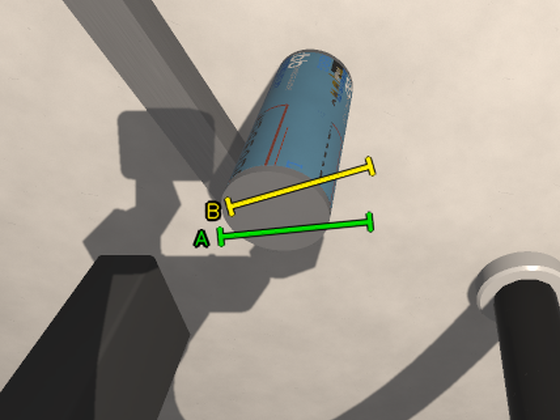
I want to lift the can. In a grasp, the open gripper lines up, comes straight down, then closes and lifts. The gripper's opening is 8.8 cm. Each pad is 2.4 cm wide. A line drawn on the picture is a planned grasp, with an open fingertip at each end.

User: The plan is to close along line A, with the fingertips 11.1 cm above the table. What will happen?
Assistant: A finger catches its edge, and pushes it aside.
